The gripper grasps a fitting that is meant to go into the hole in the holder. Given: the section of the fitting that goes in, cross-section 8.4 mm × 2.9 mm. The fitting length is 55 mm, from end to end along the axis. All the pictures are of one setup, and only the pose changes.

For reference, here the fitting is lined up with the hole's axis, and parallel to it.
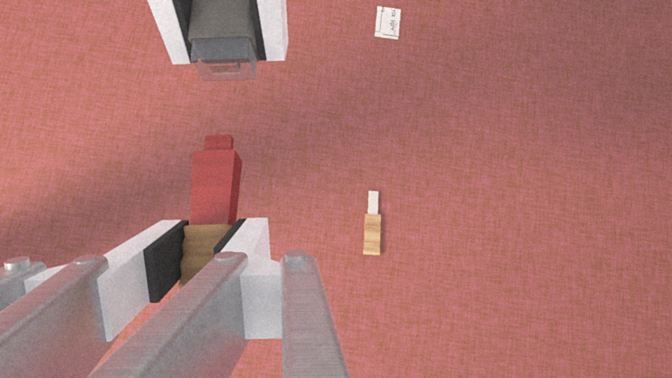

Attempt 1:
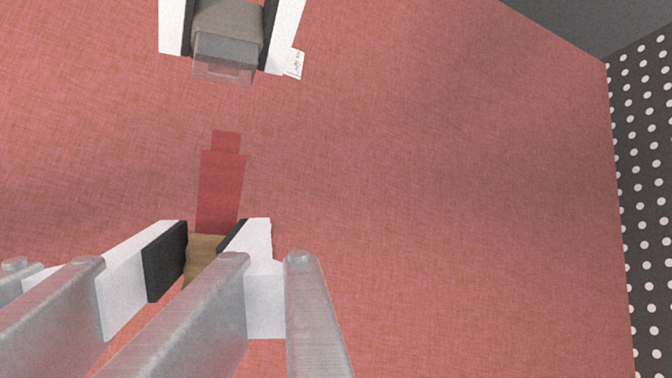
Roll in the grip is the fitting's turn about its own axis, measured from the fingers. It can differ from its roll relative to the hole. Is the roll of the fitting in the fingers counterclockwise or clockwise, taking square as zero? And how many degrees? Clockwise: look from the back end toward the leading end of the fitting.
Clockwise, 16°
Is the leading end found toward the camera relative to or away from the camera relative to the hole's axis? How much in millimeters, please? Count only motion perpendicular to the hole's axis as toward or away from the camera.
0.0 mm
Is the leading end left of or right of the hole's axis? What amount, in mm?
Right, 1.9 mm
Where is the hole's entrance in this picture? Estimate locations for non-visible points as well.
(224, 71)

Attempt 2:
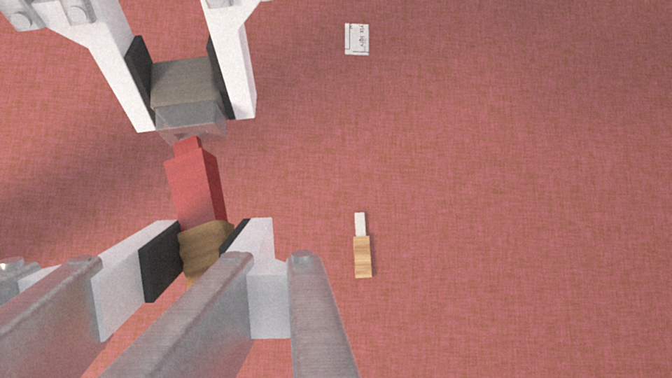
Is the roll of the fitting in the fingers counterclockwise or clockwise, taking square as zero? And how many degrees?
Counterclockwise, 11°
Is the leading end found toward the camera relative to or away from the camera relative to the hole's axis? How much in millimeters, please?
Toward, 0.1 mm
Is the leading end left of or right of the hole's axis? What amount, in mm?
Left, 1.9 mm
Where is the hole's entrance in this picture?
(192, 135)
